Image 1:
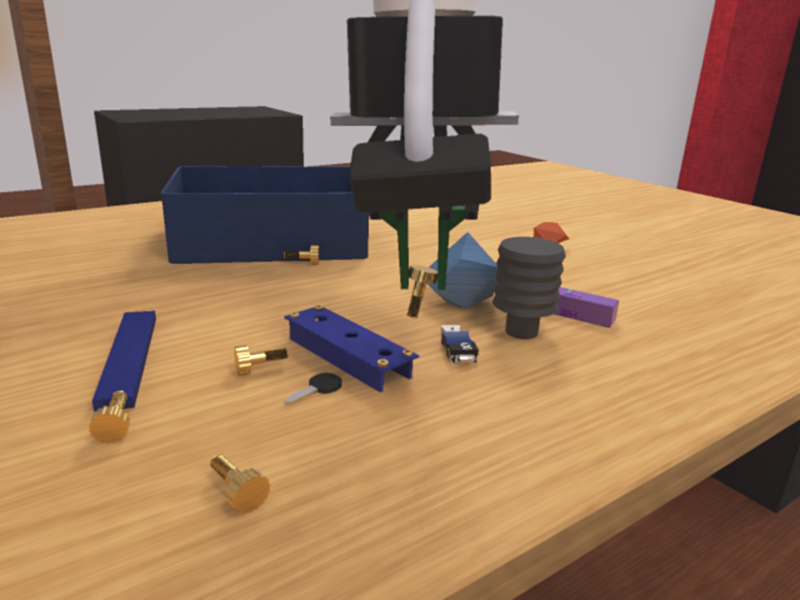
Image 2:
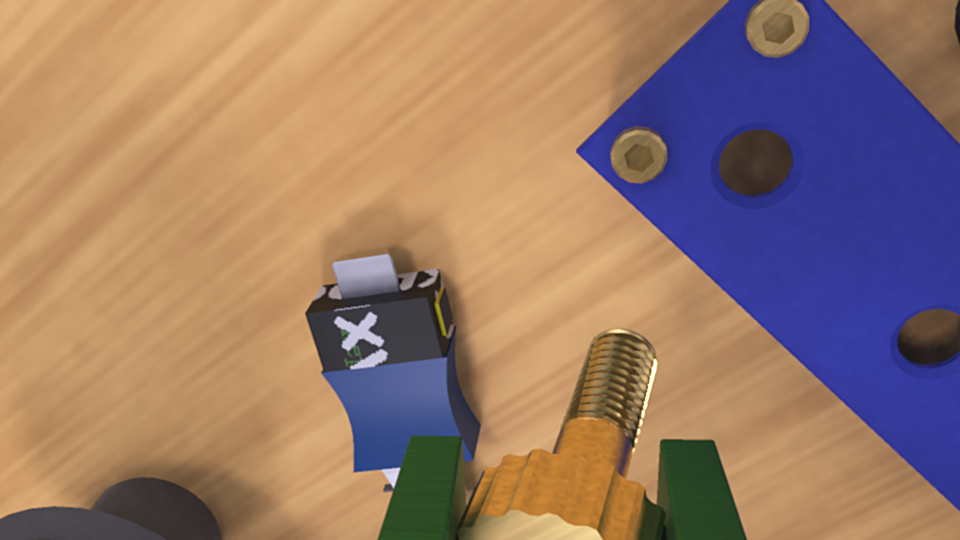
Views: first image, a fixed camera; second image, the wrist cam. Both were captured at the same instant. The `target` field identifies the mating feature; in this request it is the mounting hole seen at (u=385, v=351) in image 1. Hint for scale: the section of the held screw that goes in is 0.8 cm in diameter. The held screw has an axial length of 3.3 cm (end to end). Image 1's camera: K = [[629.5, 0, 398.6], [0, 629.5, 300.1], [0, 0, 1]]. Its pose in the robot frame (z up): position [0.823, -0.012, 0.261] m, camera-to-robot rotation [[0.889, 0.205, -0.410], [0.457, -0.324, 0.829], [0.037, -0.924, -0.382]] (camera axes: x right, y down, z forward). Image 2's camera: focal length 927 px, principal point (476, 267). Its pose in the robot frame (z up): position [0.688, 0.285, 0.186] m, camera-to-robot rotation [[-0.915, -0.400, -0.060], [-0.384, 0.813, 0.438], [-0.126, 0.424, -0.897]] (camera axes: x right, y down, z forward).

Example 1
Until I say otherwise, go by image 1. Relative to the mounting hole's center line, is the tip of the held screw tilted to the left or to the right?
left
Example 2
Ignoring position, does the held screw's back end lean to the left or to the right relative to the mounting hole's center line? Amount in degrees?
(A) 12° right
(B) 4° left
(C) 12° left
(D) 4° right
A
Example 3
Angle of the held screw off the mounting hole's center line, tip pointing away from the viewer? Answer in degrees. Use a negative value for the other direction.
-9
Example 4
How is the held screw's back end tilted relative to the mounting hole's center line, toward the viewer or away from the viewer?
away
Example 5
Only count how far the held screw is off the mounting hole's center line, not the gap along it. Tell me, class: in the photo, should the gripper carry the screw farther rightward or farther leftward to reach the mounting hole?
It should carry it farther leftward.
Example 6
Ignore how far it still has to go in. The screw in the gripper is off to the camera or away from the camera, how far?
Away from the camera, 16.0 mm.
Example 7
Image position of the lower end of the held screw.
(411, 316)
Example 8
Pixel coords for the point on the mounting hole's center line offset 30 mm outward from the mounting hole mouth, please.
(386, 309)
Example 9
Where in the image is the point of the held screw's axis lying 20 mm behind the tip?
(419, 288)
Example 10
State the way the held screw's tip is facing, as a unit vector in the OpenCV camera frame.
[-0.24, 0.94, 0.23]
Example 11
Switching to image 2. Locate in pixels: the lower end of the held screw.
(623, 354)
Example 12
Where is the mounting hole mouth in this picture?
(756, 166)
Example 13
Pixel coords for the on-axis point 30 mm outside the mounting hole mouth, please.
(802, 270)
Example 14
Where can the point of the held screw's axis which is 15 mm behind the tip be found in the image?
(595, 444)
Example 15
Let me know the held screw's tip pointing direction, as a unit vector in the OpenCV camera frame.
[0.31, -0.55, 0.78]
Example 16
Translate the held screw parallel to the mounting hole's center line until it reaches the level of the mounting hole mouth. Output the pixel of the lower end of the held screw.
(621, 282)
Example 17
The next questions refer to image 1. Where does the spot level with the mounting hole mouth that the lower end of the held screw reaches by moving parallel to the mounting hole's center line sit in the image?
(410, 342)
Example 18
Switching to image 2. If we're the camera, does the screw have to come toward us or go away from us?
toward us
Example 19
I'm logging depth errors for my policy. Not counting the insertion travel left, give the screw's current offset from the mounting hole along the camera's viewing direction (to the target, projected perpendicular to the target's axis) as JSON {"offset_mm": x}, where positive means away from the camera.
{"offset_mm": 12.2}
